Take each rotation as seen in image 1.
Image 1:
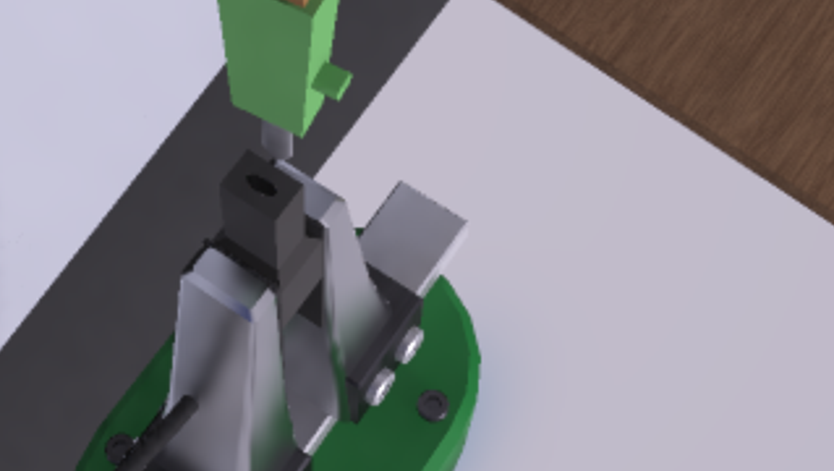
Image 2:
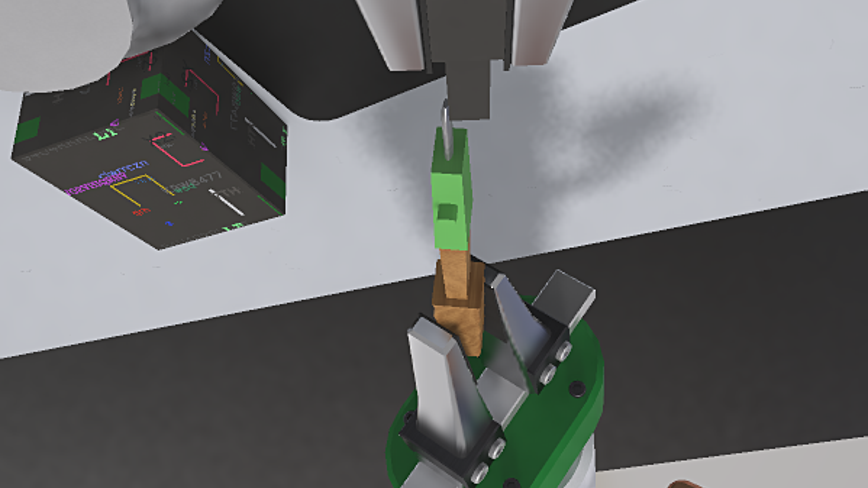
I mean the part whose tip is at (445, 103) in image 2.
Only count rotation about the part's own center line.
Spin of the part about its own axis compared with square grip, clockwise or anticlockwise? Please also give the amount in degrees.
30 degrees clockwise
